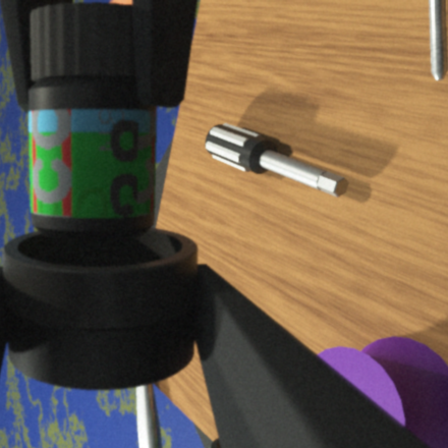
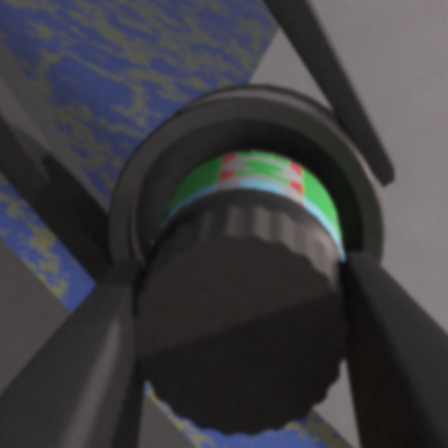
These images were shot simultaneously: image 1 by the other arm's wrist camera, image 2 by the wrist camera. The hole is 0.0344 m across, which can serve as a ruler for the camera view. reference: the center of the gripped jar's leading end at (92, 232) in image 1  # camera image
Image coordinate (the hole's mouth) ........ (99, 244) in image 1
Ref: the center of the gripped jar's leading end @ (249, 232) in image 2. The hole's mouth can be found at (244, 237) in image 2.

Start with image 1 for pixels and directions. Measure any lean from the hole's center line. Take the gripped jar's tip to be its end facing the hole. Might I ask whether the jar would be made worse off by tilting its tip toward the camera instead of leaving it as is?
Yes
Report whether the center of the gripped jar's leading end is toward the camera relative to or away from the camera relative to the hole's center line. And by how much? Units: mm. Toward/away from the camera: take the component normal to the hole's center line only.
Toward, 0.6 mm
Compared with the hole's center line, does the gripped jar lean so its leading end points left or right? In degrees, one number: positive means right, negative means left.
-1
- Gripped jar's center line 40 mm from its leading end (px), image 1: (93, 25)
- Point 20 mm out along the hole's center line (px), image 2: (234, 268)
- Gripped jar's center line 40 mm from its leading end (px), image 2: (240, 332)
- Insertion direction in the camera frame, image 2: [0.09, -0.27, 0.96]
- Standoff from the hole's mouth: 2.6 mm
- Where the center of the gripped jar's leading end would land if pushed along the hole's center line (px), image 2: (250, 229)
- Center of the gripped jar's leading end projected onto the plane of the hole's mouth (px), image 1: (93, 245)
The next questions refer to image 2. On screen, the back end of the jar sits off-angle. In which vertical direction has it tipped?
Down
